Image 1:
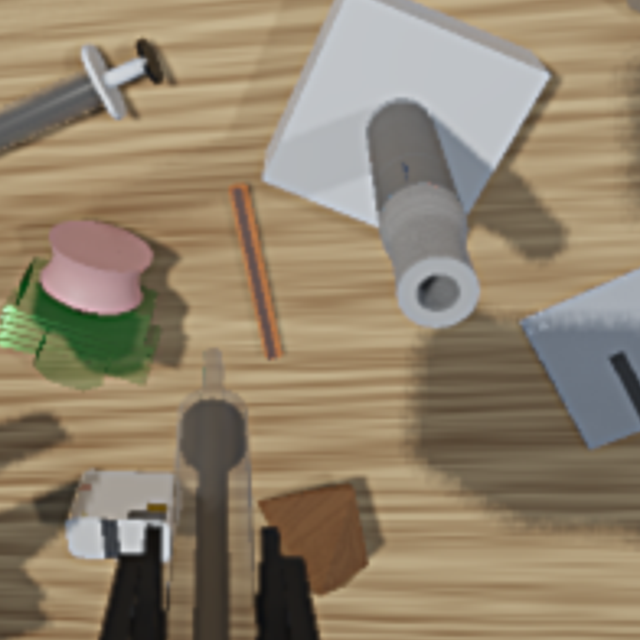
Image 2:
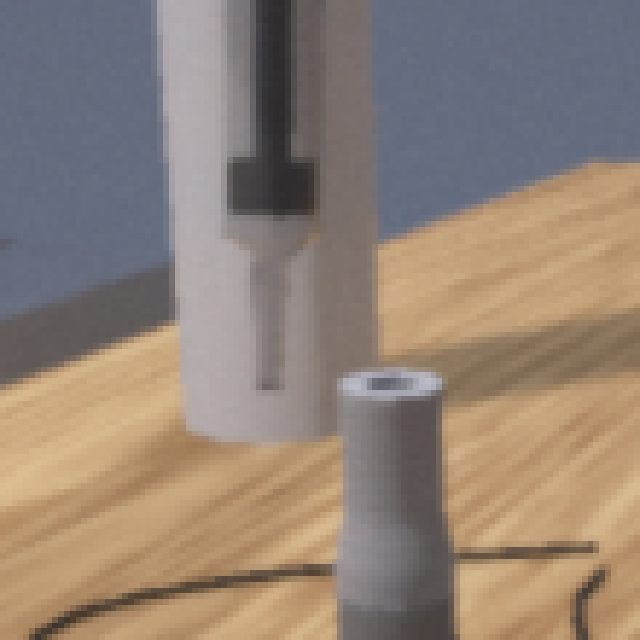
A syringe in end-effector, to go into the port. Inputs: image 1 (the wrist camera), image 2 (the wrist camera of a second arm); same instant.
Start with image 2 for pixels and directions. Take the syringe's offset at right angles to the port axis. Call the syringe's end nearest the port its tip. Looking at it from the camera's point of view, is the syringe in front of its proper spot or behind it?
front

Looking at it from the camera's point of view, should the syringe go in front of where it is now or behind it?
behind

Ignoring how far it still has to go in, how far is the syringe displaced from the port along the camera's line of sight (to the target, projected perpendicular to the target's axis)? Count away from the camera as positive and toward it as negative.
-38.1 mm

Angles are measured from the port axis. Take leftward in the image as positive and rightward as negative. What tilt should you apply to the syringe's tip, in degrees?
-3°

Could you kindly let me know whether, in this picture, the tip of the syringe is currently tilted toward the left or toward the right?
The tip is tilted toward the left.

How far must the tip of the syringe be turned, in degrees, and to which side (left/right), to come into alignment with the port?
3 degrees, right

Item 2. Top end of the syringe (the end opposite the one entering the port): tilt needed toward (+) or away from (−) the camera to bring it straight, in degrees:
4°

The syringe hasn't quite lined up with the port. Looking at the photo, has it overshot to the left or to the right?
It has overshot to the left.
